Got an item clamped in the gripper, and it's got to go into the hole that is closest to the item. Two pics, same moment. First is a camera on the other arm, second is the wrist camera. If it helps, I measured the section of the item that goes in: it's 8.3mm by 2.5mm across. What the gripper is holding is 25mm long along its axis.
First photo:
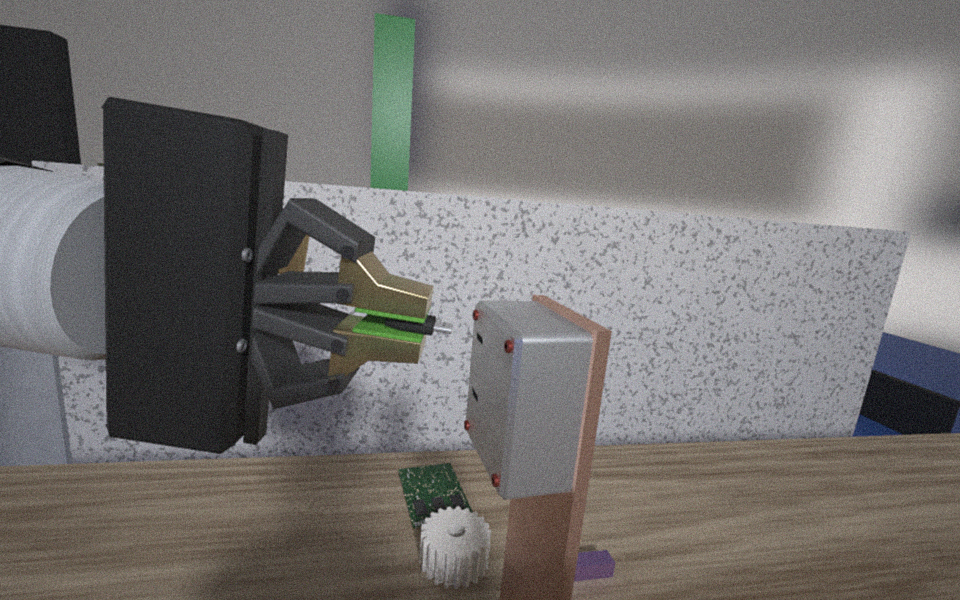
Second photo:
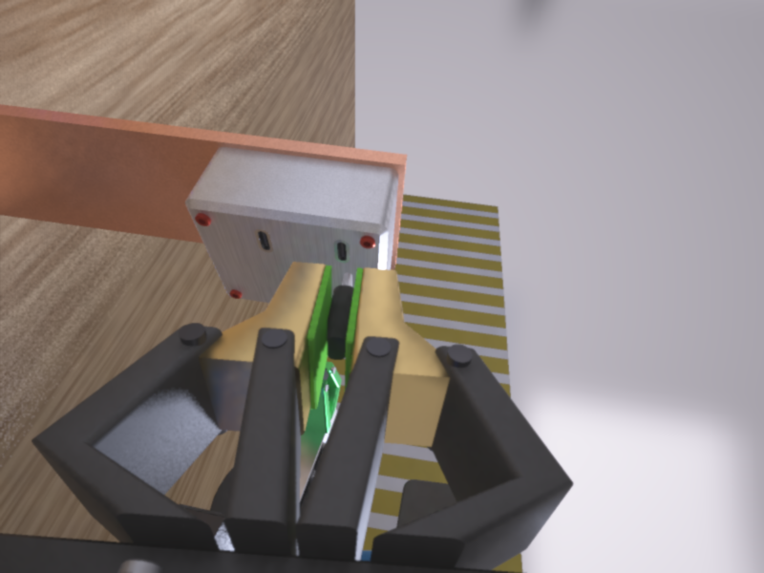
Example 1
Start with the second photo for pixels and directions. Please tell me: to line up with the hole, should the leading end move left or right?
Left
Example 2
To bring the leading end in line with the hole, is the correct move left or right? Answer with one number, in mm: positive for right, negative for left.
-4.0
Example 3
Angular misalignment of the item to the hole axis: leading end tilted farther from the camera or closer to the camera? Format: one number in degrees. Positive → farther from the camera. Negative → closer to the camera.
17
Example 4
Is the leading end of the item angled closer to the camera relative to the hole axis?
No
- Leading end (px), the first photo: [452, 328]
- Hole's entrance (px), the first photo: [479, 338]
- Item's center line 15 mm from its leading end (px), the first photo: [413, 322]
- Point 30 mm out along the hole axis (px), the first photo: [403, 339]
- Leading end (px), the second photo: [347, 283]
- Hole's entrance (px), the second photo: [342, 251]
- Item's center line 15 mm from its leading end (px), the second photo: [341, 319]
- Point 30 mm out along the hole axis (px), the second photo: [318, 338]
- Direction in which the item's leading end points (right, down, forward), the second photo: [0.04, -0.61, 0.79]
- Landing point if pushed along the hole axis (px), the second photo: [355, 253]
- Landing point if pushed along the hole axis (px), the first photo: [480, 328]
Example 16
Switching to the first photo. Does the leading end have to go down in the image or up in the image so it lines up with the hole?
Down
